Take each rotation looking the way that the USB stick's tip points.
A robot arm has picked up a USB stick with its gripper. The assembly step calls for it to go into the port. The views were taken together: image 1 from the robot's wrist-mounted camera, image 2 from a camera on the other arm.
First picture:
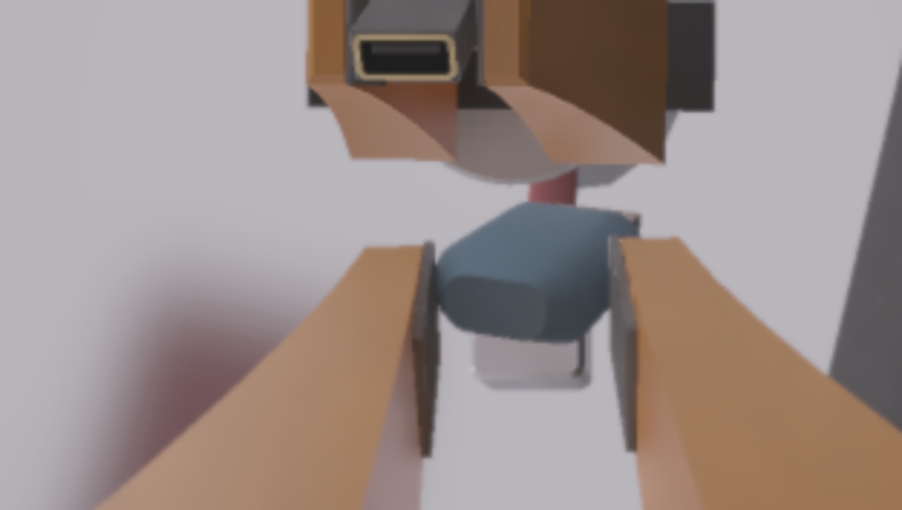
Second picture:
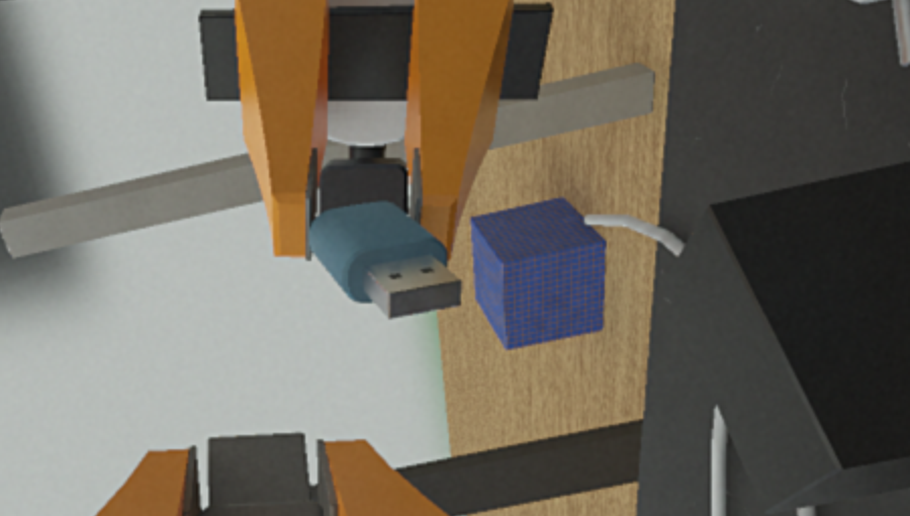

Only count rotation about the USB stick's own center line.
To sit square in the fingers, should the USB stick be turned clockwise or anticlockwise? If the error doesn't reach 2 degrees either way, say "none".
Anticlockwise
